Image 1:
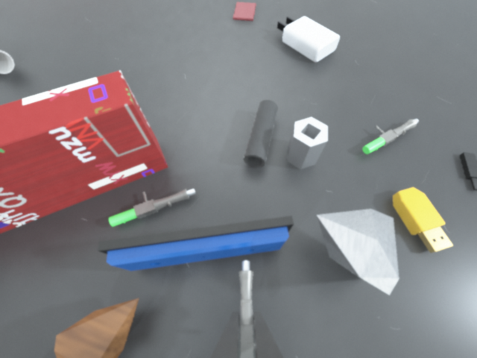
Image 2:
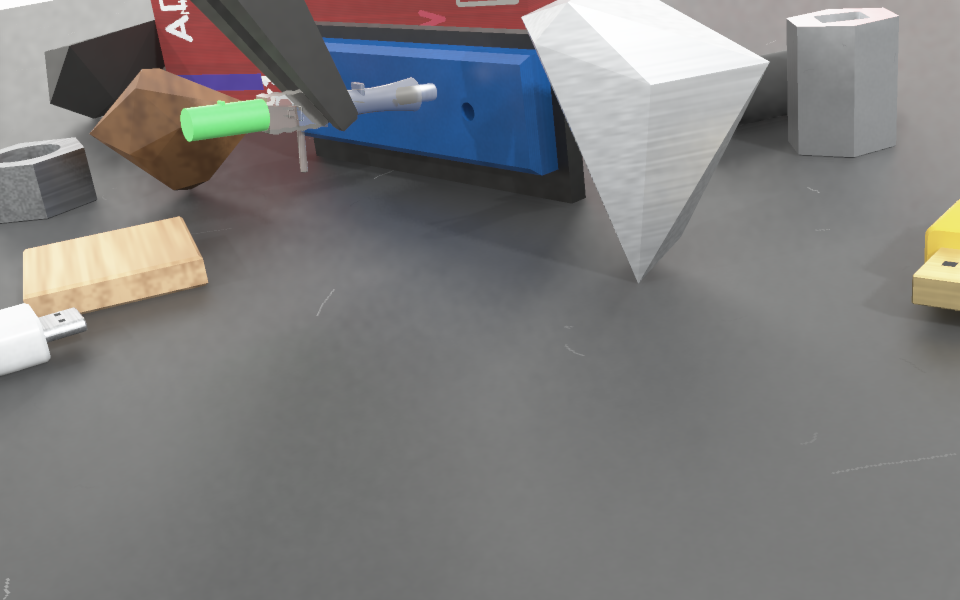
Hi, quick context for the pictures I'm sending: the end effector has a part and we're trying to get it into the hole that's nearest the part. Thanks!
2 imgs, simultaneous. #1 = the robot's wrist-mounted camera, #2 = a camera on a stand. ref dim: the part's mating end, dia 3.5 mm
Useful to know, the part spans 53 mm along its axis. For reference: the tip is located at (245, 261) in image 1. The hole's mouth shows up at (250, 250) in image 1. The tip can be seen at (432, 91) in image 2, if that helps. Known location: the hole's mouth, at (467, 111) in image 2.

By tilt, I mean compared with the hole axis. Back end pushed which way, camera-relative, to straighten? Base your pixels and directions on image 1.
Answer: Away from the camera.
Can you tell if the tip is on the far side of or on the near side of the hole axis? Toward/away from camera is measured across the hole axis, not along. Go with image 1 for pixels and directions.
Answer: near side
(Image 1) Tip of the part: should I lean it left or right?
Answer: Left.
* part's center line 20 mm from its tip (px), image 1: (246, 308)
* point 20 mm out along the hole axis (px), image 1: (256, 292)
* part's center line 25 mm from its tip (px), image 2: (324, 106)
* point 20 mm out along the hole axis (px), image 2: (394, 135)
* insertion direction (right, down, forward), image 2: [0.72, -0.34, 0.60]
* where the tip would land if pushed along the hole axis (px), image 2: (454, 85)
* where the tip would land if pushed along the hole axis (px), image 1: (244, 249)
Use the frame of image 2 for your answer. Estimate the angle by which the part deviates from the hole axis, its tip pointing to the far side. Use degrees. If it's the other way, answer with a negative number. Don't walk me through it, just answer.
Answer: -6
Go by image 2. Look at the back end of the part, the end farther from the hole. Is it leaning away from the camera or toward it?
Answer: Away
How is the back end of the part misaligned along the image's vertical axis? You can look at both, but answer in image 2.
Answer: Tilted up
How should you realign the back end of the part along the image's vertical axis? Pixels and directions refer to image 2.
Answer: Tilt it down
